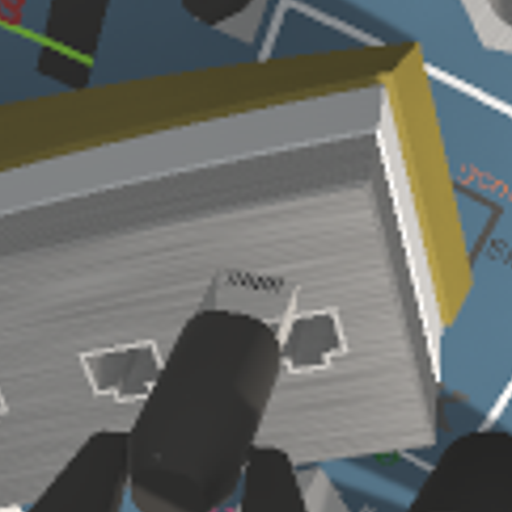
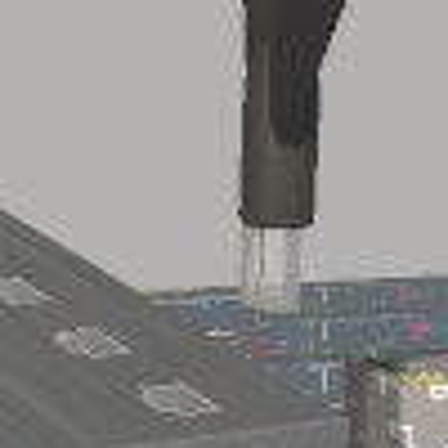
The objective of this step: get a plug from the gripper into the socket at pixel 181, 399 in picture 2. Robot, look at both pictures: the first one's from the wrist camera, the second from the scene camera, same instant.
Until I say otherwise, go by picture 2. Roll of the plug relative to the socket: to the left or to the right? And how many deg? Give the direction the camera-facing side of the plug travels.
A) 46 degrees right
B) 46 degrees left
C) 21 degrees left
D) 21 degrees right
C
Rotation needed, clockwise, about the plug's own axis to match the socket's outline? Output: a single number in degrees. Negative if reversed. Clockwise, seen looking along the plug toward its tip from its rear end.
-21
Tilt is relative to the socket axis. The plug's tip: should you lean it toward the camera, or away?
away
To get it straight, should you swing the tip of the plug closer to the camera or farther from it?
farther
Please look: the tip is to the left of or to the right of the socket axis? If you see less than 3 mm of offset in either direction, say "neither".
right
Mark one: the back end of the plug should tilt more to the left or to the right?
right
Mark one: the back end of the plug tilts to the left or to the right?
left
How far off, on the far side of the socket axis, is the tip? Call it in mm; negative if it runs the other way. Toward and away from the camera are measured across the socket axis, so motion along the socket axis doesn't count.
10
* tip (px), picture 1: (256, 293)
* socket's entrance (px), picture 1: (300, 337)
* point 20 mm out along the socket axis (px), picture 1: (286, 406)
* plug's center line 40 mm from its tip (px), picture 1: (180, 466)
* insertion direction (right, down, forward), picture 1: [0.12, -0.66, 0.74]
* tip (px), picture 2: (272, 303)
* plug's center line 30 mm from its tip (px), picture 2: (279, 137)
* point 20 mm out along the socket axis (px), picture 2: (191, 292)
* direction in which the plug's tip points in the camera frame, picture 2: [-0.03, 0.97, 0.26]
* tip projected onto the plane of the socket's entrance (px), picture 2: (263, 388)
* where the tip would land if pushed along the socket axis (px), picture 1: (270, 243)
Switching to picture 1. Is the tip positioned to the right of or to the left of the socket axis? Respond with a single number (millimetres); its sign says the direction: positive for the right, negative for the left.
-8
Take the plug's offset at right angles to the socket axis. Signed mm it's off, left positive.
8 mm
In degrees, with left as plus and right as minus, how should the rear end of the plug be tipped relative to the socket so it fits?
-5°
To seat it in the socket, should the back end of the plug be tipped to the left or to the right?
right
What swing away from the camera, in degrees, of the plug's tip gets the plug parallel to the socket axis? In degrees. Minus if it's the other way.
3
